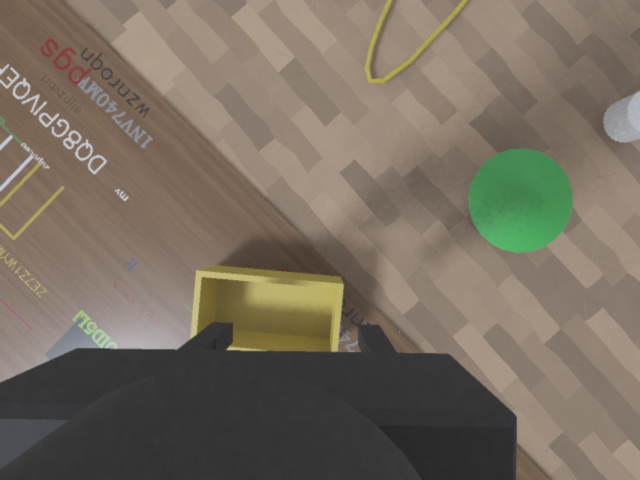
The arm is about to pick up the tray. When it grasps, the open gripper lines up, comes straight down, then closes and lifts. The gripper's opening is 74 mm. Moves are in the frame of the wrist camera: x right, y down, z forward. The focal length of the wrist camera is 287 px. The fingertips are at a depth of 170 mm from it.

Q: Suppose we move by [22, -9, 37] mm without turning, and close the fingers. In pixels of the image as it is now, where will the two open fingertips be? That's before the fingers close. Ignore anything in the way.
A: [279, 302] and [382, 304]

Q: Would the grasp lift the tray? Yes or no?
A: Yes

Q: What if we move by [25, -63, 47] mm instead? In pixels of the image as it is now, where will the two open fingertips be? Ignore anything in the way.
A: [285, 228] and [383, 229]

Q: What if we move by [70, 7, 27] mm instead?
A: [347, 329] and [455, 331]

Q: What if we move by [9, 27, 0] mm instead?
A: [247, 377] and [372, 379]

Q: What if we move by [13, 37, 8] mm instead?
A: [258, 387] and [377, 388]
